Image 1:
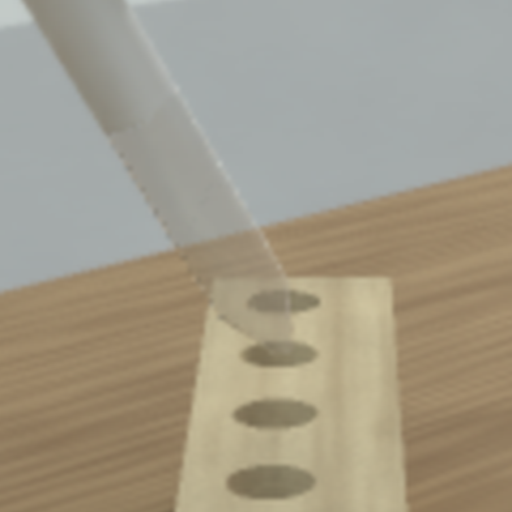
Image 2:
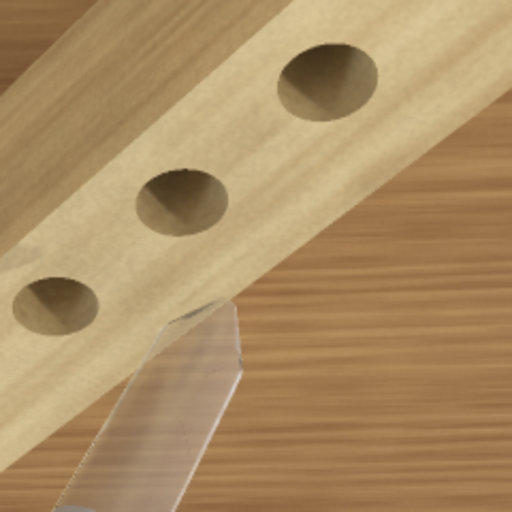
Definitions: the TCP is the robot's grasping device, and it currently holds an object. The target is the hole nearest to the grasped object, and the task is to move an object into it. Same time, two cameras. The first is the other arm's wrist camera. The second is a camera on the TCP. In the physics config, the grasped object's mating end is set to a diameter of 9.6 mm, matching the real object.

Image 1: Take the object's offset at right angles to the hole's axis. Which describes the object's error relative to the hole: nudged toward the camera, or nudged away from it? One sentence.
It's nudged away from the camera.

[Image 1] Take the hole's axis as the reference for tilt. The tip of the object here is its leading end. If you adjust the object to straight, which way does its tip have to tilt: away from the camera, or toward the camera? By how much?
Toward the camera, 12 degrees

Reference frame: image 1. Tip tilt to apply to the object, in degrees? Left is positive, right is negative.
+26°

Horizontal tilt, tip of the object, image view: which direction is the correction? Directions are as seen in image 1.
Left

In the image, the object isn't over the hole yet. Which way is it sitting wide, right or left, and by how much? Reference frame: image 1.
Right, 2 mm
